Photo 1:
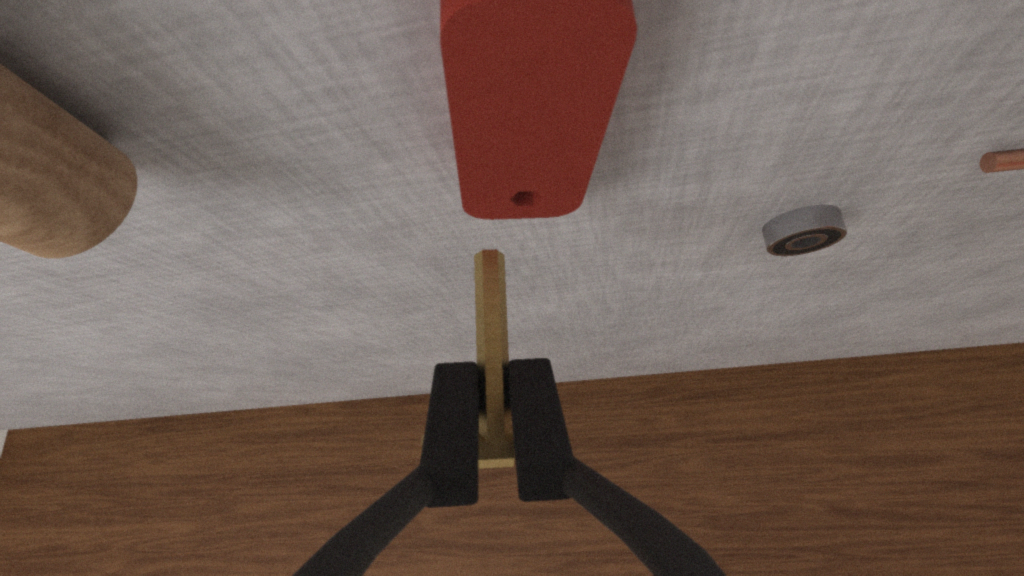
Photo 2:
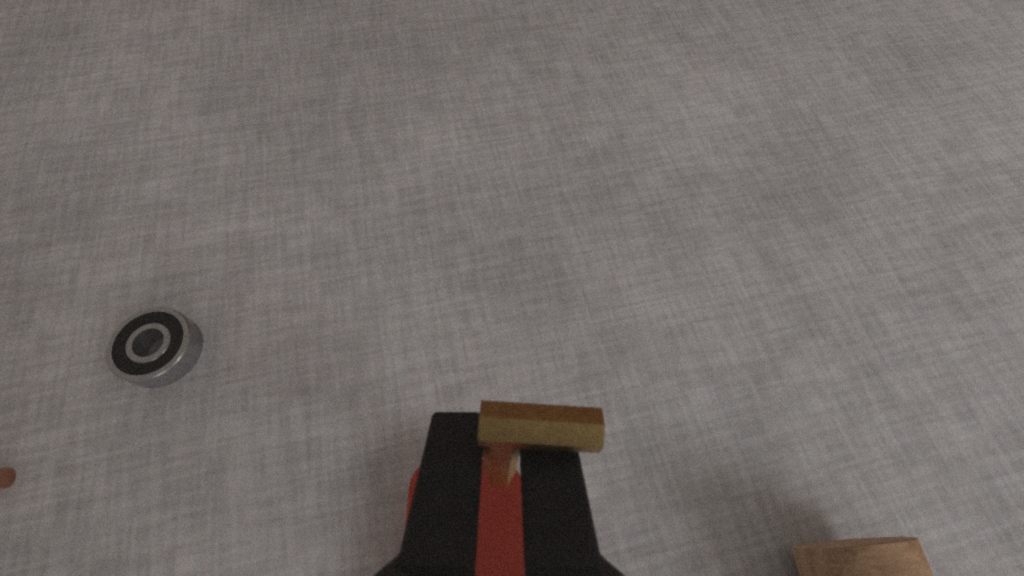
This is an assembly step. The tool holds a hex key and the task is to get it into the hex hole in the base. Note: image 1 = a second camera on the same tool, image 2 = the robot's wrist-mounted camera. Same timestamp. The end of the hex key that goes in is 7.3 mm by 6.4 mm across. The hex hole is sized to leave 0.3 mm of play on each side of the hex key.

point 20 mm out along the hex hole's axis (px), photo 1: [532, 277]
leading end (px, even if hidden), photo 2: [499, 472]

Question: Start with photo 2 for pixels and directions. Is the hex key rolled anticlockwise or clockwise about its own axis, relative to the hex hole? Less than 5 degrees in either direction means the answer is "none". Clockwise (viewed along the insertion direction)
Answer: none

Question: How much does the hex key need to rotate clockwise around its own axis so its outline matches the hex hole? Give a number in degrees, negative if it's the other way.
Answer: -3
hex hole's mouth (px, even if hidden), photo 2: [462, 500]

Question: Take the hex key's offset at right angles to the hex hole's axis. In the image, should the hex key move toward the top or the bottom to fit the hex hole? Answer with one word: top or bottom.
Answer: bottom

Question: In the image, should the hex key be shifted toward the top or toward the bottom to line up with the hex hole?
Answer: Toward the bottom
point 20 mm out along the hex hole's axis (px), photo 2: [456, 495]
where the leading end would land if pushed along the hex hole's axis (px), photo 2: [499, 477]

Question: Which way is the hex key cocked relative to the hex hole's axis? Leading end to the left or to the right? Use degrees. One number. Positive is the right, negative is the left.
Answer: -1

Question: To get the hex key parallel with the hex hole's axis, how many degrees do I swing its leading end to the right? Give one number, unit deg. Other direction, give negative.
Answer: 1
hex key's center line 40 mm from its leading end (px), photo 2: [502, 431]

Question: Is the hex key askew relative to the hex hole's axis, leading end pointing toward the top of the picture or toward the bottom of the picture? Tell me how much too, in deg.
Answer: down, 3 degrees

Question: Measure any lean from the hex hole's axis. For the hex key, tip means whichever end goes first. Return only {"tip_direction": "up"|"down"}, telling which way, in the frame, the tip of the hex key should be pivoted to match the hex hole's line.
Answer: {"tip_direction": "up"}
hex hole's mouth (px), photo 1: [526, 198]
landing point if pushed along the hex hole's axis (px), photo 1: [487, 211]
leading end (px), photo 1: [489, 253]

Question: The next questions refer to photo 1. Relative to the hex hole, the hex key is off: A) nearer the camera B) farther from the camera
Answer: B

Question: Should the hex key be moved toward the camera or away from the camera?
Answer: toward the camera

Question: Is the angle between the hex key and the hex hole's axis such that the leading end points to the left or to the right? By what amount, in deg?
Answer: right, 1 degree
